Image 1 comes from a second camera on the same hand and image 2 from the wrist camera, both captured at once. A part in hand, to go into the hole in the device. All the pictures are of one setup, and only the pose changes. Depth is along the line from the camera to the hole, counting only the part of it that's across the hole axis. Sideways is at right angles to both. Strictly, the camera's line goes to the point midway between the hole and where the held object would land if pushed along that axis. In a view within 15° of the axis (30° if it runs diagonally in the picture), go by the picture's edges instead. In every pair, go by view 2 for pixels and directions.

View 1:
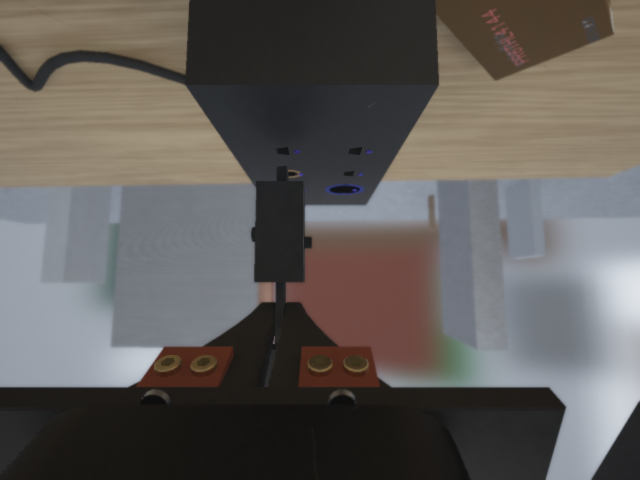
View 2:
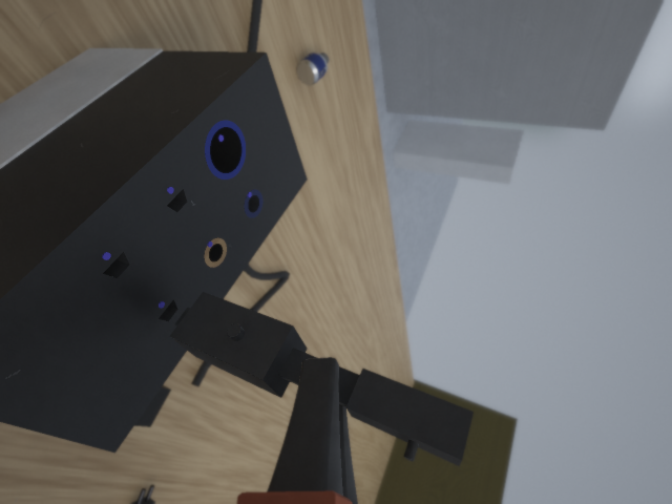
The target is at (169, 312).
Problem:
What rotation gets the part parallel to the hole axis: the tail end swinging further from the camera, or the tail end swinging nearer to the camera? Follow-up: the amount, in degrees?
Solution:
0 degrees
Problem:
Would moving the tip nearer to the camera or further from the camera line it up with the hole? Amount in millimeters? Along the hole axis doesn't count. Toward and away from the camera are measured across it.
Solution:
0.0 mm
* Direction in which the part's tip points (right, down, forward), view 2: [-0.89, -0.23, 0.40]

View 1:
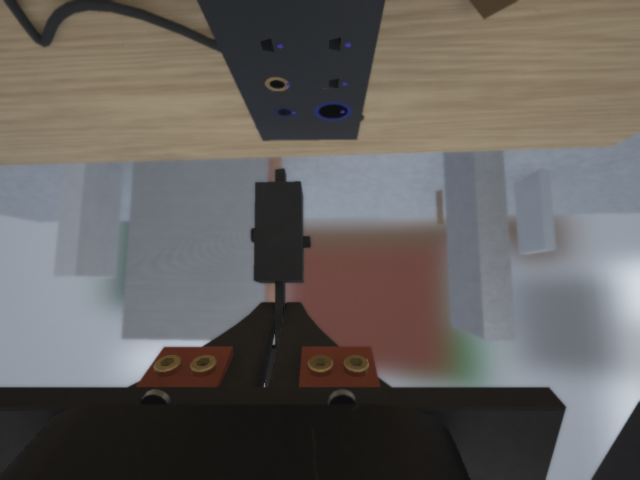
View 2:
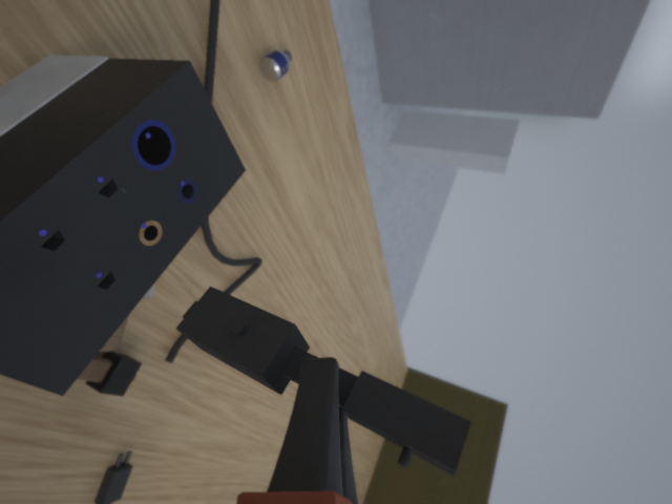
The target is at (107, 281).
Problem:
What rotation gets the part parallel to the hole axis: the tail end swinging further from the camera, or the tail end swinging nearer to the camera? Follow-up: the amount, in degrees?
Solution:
2 degrees further
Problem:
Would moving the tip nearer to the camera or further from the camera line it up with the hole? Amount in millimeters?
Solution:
5.4 mm further
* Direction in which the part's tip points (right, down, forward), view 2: [-0.85, -0.27, 0.45]

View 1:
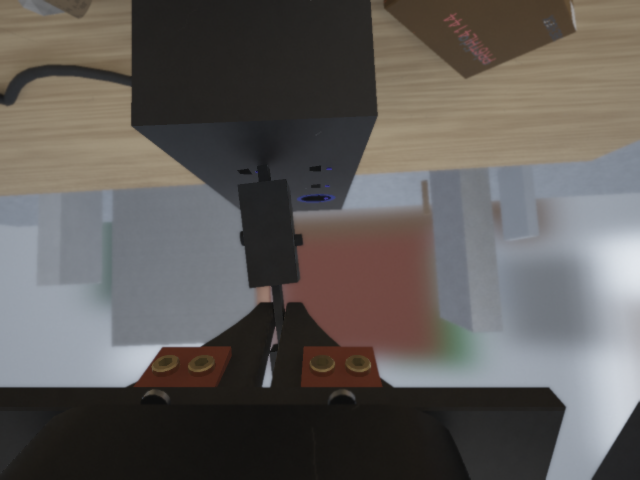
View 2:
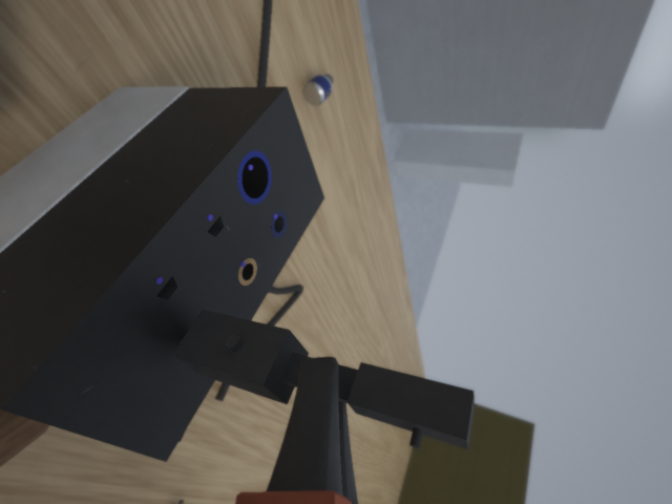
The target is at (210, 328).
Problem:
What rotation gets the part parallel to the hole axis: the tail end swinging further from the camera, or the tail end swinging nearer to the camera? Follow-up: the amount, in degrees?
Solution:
3 degrees further
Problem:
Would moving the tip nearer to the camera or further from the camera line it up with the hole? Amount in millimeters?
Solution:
9.3 mm further
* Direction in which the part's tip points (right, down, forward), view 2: [-0.89, -0.10, 0.45]

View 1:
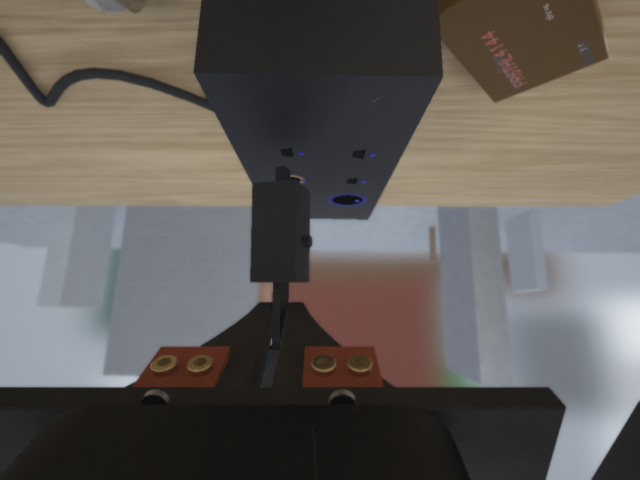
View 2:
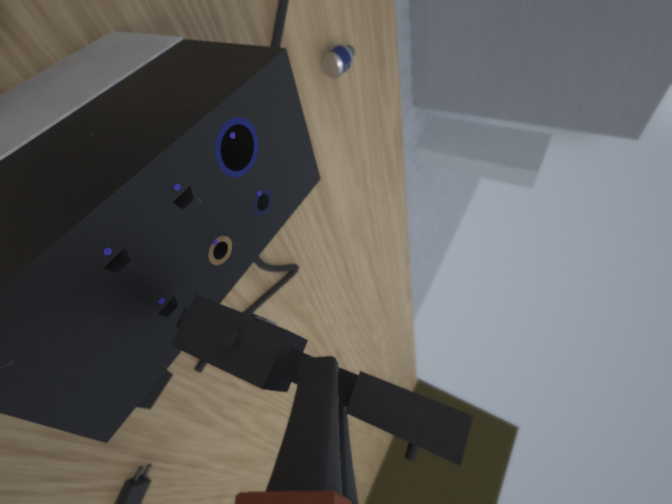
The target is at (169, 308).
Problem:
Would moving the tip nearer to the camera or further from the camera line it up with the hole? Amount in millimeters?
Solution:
1.1 mm nearer
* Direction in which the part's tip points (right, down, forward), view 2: [-0.89, -0.23, 0.40]

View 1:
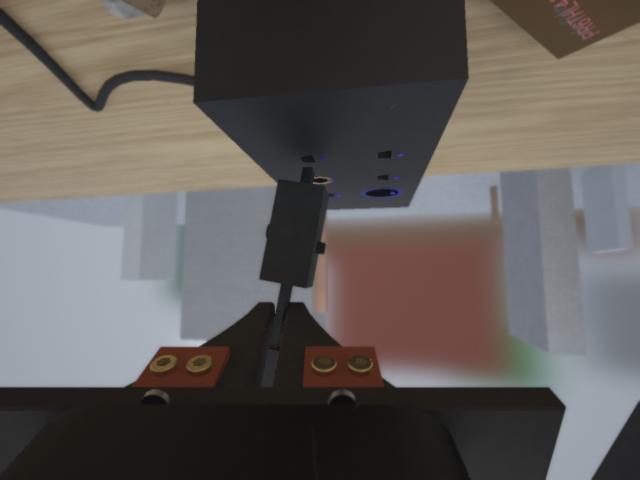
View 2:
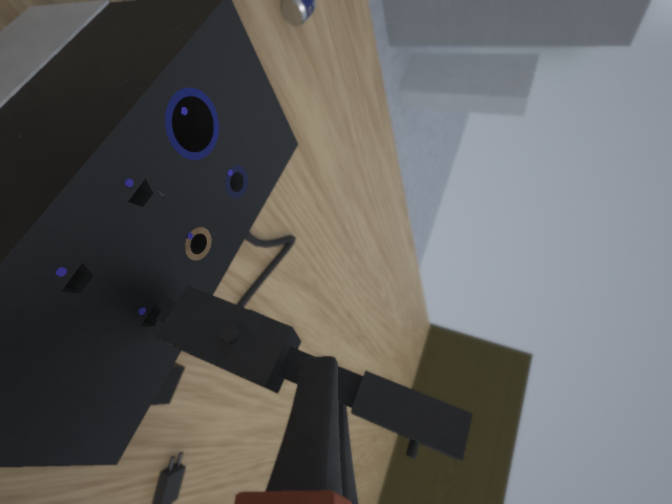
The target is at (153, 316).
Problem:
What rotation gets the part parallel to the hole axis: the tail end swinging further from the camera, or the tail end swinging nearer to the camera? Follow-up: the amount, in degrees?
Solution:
11 degrees nearer
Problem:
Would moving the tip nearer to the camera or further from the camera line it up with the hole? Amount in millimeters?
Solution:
0.3 mm nearer
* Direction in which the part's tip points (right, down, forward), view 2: [-0.92, -0.30, 0.23]

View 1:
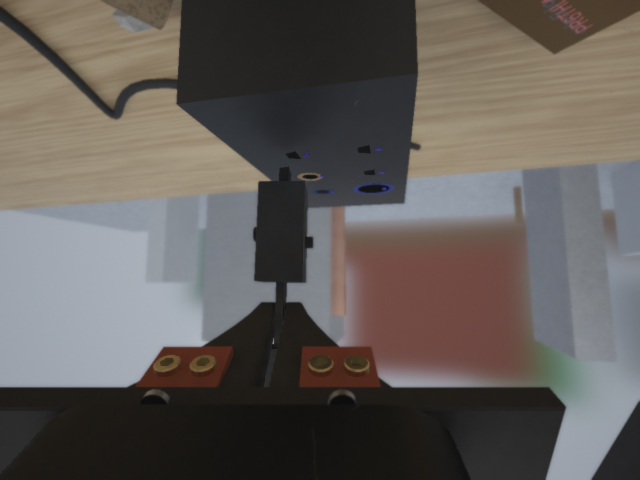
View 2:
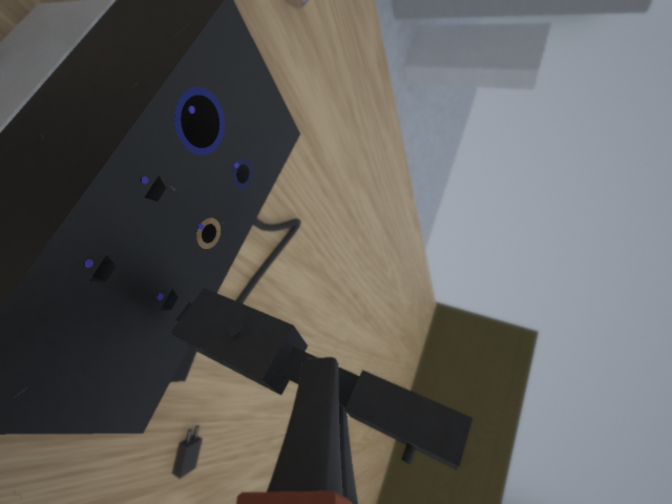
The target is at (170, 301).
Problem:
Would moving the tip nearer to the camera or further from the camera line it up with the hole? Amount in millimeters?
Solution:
2.2 mm nearer
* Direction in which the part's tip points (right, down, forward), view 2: [-0.88, -0.26, 0.40]
